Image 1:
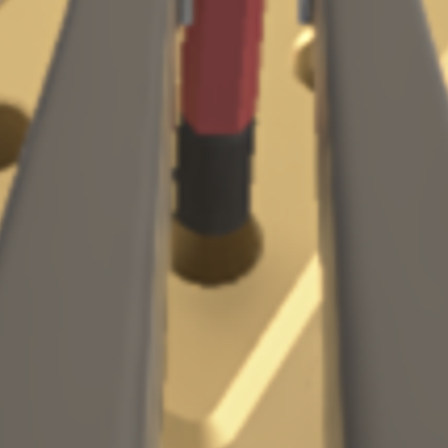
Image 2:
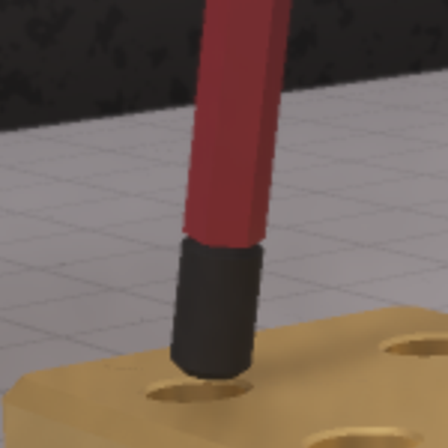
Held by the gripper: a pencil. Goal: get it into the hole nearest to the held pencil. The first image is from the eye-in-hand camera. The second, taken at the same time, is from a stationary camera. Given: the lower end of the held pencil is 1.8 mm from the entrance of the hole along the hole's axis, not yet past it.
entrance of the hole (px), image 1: (210, 242)
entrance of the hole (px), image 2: (196, 389)
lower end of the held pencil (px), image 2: (209, 370)
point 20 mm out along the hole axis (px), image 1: (208, 98)
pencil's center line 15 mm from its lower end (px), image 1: (219, 87)
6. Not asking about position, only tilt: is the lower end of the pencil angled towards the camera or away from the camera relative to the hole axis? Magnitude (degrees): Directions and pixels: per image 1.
11 deg towards
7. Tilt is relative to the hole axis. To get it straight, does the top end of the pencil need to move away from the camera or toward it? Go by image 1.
Toward
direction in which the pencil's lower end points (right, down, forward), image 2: [-0.10, 0.96, 0.25]
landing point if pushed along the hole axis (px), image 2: (210, 390)
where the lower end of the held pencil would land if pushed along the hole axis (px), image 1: (211, 229)
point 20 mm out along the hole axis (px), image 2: (185, 161)
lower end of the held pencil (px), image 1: (211, 217)
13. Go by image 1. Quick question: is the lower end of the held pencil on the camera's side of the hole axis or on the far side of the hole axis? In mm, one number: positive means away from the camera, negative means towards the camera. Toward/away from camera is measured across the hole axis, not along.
+1.4
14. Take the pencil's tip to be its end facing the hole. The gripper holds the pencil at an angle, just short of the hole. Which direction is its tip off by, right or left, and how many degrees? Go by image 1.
Left, 3 degrees
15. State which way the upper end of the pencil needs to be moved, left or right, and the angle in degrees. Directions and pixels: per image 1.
Left, 3 degrees
